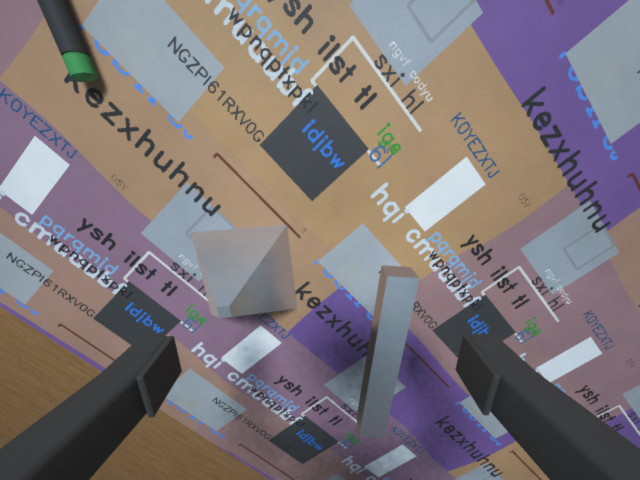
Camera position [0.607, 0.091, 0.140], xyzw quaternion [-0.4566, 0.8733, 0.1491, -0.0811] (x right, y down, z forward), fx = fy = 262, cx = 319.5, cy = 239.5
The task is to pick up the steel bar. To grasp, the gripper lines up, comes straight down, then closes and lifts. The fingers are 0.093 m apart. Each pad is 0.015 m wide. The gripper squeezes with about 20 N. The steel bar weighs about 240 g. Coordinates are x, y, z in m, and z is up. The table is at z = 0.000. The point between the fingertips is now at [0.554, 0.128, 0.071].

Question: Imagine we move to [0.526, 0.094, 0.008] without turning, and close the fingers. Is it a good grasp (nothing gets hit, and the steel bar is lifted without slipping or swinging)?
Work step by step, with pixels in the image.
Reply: Open fingertips: [314, 276] and [478, 275]
Their height above the table: 0.008 m
Way in: clear.
The fingers overlap it by 0.006 m from their tips.
Width at the pads: 0.017 m
Once gripped, the pads press on it head-on.
Weight: about 240 g
Center of mass: [382, 359], 0.059 m horizontally from the middle of where it's gripped
The pads can hold that.
Answer: Yes.

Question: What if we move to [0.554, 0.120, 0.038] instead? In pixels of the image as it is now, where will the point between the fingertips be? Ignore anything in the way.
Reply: [334, 289]

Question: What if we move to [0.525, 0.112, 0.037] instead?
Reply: [381, 324]
